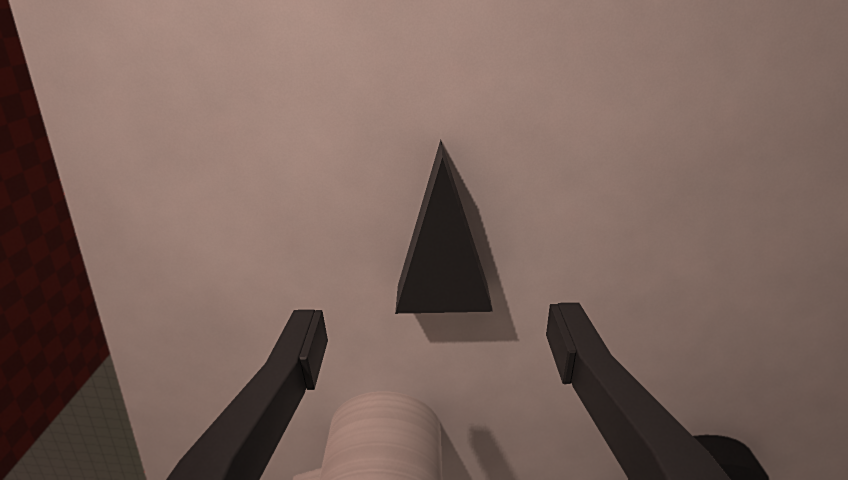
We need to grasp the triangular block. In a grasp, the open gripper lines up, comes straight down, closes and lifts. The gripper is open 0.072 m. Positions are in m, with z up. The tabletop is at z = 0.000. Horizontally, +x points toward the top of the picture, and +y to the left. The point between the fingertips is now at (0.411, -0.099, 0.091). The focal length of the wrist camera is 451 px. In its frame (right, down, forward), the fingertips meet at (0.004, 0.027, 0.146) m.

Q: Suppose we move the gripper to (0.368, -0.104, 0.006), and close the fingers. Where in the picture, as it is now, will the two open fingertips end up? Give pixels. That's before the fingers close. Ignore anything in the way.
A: (375, 282) and (509, 279)

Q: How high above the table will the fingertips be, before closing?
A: 0.006 m

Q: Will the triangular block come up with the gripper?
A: Yes

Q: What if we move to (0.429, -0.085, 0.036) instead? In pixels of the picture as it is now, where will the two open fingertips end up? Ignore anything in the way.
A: (312, 203) and (487, 198)

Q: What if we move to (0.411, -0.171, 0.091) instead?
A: (547, 325) and (771, 319)
